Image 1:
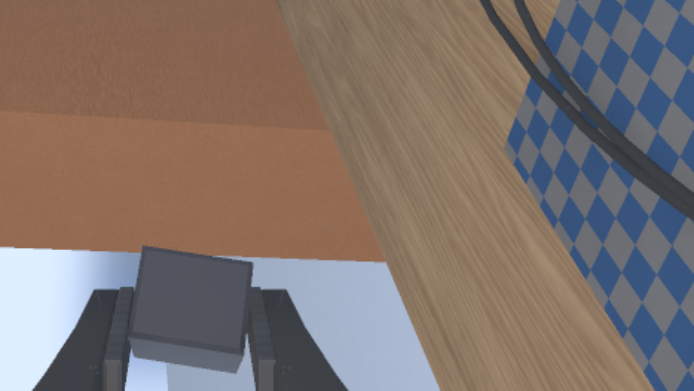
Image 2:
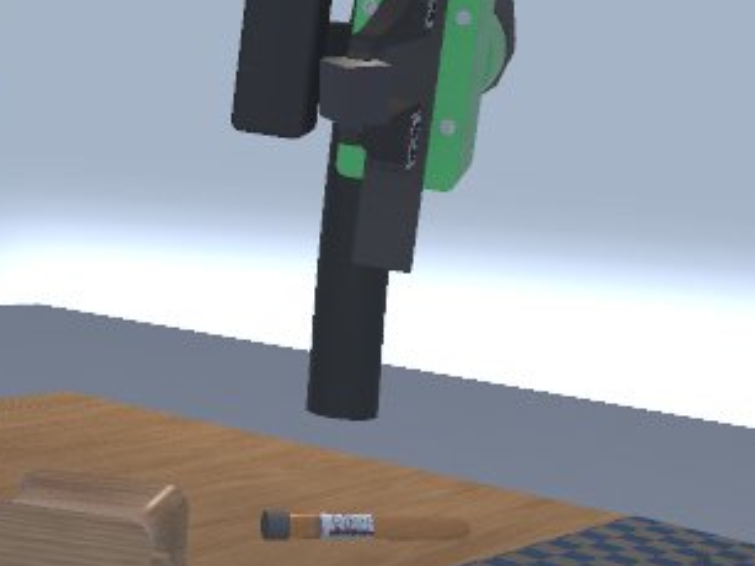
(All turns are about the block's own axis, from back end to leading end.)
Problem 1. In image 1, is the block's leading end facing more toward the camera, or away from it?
away

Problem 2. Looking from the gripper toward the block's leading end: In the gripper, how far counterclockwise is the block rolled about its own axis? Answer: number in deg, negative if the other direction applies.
-8

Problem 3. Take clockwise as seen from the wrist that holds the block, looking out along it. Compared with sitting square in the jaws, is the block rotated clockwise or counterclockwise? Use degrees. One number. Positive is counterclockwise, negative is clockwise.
-8

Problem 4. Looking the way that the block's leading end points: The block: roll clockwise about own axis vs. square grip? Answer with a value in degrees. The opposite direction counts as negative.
+8

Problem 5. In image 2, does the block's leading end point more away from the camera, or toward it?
toward

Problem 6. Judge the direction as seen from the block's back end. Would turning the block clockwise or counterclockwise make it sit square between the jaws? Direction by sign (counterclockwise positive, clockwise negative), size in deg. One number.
+8
